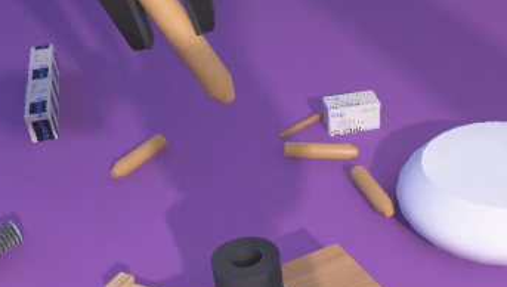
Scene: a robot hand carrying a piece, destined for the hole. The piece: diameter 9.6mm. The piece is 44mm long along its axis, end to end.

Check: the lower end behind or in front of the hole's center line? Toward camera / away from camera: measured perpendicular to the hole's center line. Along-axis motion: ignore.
behind

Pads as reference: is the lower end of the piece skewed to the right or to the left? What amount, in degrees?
17° right

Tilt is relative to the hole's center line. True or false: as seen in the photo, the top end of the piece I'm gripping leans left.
True

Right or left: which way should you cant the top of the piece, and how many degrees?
Right, 27 degrees
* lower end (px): (229, 99)
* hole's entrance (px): (245, 257)
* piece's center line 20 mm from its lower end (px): (191, 47)
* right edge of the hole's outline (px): (261, 255)
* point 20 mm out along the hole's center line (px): (238, 211)
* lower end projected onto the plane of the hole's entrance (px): (249, 235)
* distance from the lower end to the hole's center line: 13.1 mm
